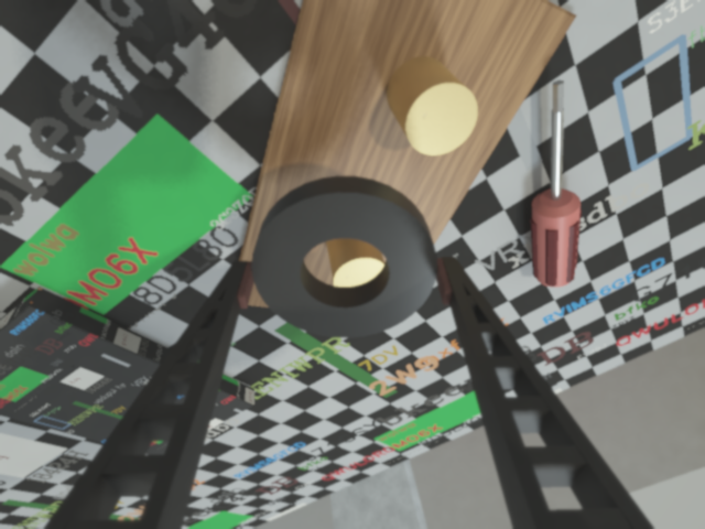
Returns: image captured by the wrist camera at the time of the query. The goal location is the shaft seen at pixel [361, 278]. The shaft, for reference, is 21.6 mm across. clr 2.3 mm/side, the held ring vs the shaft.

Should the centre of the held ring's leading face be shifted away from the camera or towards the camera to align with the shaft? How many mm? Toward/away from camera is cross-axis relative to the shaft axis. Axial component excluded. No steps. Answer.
away, 29 mm
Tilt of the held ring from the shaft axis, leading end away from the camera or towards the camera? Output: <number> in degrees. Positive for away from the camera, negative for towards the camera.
7
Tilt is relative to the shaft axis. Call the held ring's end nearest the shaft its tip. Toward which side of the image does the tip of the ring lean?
Right
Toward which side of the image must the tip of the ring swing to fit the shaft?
Left
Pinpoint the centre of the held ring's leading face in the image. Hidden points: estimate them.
[344, 255]
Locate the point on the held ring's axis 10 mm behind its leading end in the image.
[345, 275]
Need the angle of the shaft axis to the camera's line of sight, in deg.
46°
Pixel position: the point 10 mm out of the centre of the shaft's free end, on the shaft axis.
[365, 297]
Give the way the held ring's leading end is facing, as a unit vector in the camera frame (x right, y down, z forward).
[-0.02, -0.61, 0.79]
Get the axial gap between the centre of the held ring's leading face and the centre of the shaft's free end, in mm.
16 mm
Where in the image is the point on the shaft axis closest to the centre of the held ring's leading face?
[368, 309]
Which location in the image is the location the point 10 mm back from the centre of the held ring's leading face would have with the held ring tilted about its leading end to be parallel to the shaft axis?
[350, 277]
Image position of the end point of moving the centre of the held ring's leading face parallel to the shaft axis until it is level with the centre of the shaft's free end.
[337, 224]
